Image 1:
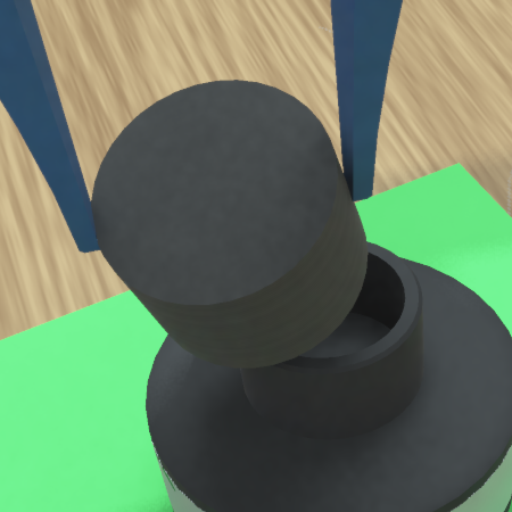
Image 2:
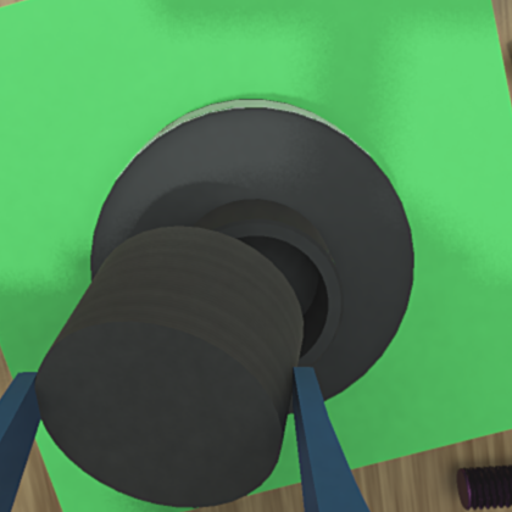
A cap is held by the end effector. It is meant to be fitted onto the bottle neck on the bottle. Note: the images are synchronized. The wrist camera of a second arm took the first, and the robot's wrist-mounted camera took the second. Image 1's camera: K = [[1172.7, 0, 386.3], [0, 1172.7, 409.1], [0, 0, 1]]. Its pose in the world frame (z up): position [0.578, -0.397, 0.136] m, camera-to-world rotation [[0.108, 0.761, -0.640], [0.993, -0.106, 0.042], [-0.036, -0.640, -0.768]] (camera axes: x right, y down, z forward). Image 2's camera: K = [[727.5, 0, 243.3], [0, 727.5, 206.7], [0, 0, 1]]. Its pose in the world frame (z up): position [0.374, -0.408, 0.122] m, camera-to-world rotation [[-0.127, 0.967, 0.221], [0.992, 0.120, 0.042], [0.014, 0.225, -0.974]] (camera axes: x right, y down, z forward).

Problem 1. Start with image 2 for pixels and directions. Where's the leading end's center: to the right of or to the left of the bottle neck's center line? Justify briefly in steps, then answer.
Leading end at (197, 316), bottle neck at (255, 306)
Gap along the axis ≈ 10.0 mm
Pushed straight on, it lands at (199, 297)
Its miss has a component of 56.5 px to the left
Scale that way ≈ 5.04 px/mm
Offset = 56.5 / 5.04 = 11.2 mm
Answer: left
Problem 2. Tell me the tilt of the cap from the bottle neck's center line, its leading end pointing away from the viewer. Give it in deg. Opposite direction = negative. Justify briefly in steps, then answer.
Leading end at (197, 316)
20 mm back along its center line: (166, 394)
If it were straight, that would be at (190, 363)
The difference has a component of 35.0 px away from the viewer
At about 5.76 px/mm, that's 35.0 / 5.76 = 6.1 mm
Its rear end leans asin(6.1 / 20) = 18° that way, so its leading end points toward the viewer
Answer: -18
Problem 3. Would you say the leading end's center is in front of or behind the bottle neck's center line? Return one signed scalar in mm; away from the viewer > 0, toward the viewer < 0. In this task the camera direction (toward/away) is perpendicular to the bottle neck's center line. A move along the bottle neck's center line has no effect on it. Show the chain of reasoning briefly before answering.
Image 2: leading end at (197, 316), bottle neck at (255, 306)
Image 1: leading end at (257, 263), bottle neck at (325, 299)
Let g be the gap along the axis, d the offset away from image 2's camera, and s the offset to the right in image 2
s ≈ -11.2 mm
In image 2 it looks 1.0 mm out along the axis: 0.36 g + 0.93 d + 0.1 s = 1.0
In image 1 it looks 7.3 mm out along the axis: 0.71 g - 0.7 d + 0.07 s = 7.3
Solving: g = 9.9 mm, d = -1.5 mm
Answer: -1.5
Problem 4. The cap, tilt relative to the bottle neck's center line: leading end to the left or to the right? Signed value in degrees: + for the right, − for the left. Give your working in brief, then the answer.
Leading end at (197, 316)
20 mm back along its center line: (166, 394)
If it were straight, that would be at (190, 363)
The difference has a component of 24.8 px to the left
At about 6.26 px/mm, that's 24.8 / 6.26 = 4.0 mm
Its rear end leans asin(4.0 / 20) = 12° that way, so its leading end points to the right
Answer: 12
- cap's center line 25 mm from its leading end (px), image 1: (214, 192)
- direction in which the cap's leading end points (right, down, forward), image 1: [0.16, 0.33, 0.93]
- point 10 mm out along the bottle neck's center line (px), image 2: (257, 325)
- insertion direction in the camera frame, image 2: [-0.01, -0.23, 0.97]
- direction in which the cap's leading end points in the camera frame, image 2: [0.19, -0.50, 0.84]
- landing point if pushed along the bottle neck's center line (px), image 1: (263, 304)
